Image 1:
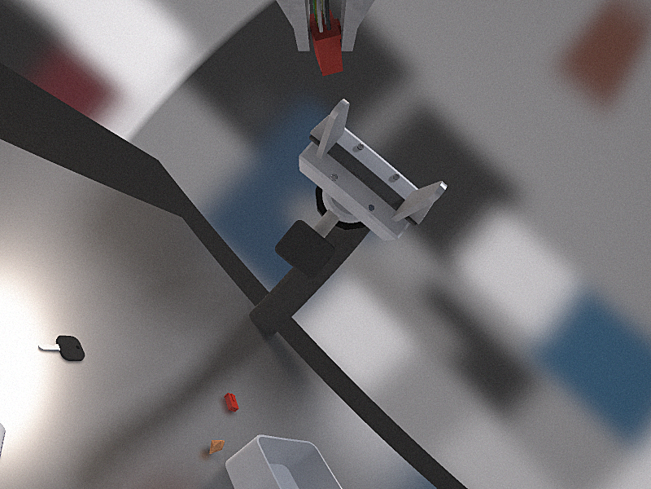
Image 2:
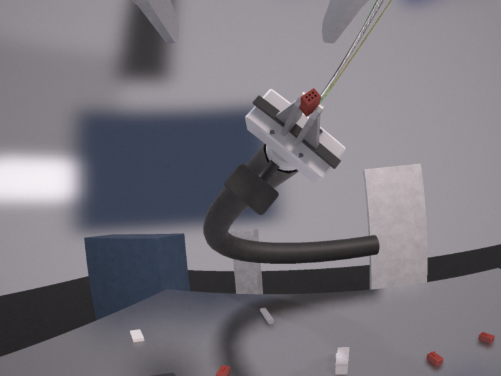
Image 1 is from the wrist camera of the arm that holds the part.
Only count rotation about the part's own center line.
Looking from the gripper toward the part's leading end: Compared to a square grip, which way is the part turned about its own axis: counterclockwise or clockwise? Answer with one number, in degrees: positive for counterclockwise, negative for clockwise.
15
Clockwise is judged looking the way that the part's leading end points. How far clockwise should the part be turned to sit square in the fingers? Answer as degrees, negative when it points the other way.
15
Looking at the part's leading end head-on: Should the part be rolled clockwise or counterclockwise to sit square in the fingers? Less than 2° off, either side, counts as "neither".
counterclockwise
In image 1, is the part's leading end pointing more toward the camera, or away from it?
away
